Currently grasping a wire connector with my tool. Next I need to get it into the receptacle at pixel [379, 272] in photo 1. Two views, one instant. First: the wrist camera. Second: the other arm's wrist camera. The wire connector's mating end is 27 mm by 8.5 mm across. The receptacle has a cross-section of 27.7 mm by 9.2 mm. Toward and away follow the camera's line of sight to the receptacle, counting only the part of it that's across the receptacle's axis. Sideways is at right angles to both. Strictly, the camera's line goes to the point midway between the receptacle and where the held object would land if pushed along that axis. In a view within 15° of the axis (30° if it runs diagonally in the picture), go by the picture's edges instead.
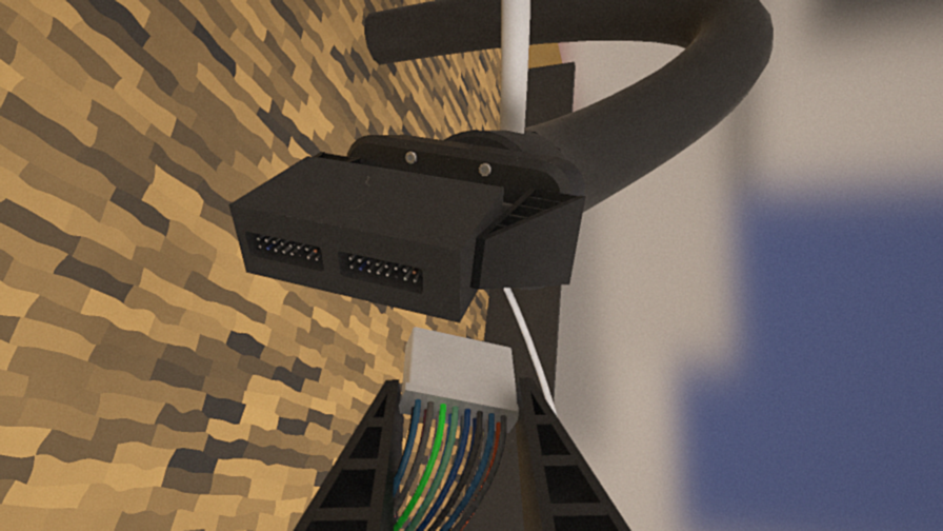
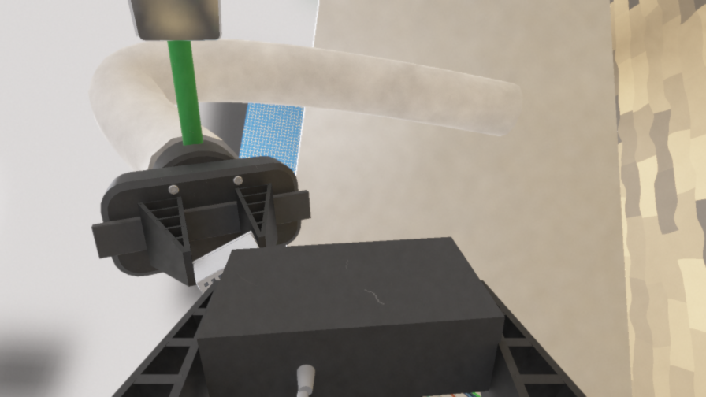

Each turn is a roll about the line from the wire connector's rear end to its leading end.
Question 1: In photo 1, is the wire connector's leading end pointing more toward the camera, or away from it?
Away

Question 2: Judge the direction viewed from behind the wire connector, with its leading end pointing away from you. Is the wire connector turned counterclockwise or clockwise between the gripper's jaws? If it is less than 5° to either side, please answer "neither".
Clockwise
